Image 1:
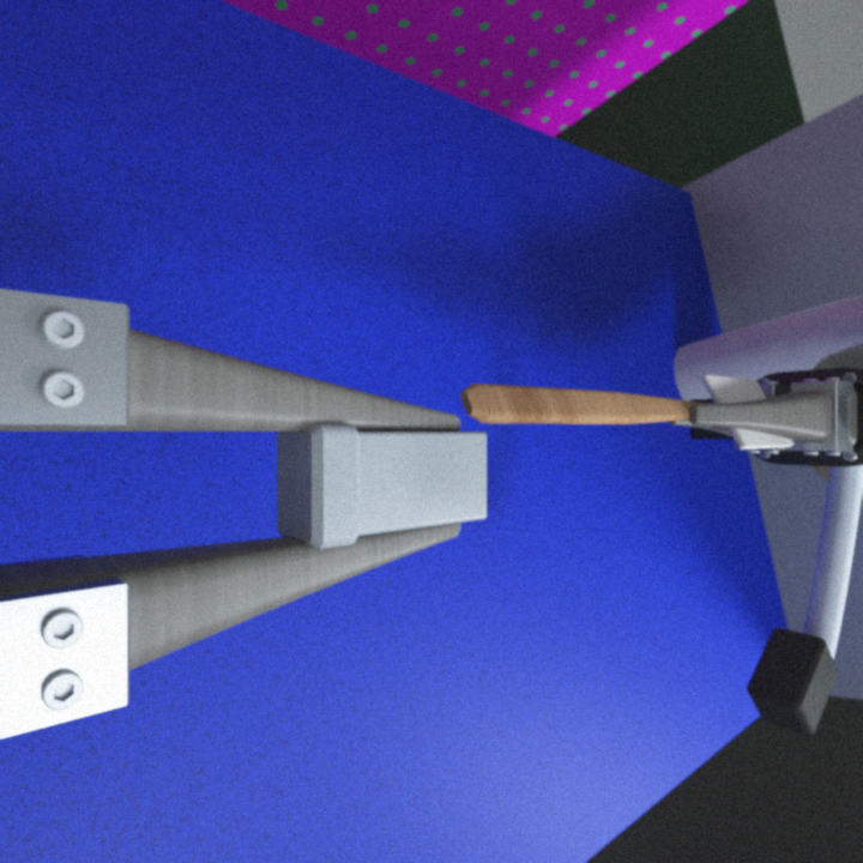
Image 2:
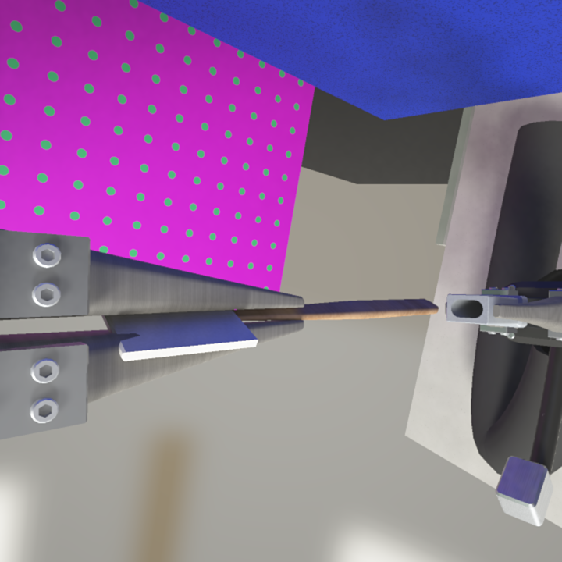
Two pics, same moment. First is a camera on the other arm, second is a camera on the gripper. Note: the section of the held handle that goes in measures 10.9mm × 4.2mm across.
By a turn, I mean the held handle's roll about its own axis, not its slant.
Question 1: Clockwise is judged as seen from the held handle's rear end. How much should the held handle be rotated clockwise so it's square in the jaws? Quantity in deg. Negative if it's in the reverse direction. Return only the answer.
-29
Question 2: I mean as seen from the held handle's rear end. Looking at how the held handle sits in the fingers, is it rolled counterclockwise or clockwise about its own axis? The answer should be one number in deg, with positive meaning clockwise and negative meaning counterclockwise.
29
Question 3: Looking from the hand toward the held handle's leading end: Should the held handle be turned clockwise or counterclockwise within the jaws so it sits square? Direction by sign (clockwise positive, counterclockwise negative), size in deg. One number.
-29
